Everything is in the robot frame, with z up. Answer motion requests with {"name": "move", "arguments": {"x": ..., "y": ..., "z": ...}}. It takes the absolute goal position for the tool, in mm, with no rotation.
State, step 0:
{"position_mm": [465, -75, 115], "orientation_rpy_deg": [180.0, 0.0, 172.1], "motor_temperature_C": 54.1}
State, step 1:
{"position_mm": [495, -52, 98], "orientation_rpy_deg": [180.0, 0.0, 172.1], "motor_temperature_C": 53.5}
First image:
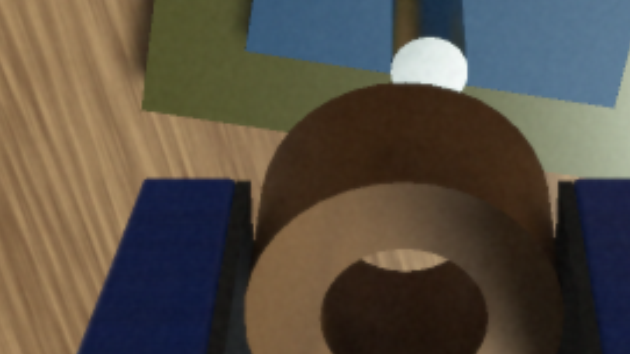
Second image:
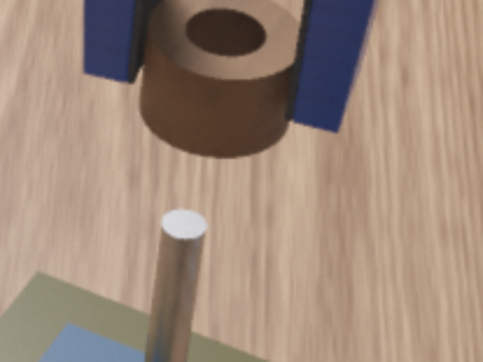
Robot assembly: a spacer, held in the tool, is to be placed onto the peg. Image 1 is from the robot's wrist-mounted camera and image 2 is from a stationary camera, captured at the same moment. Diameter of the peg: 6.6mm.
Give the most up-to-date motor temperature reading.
53.5 C

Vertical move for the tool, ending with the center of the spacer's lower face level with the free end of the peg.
{"name": "move", "arguments": {"x": 495, "y": -52, "z": 76}}

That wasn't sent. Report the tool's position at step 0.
[465, -75, 115]
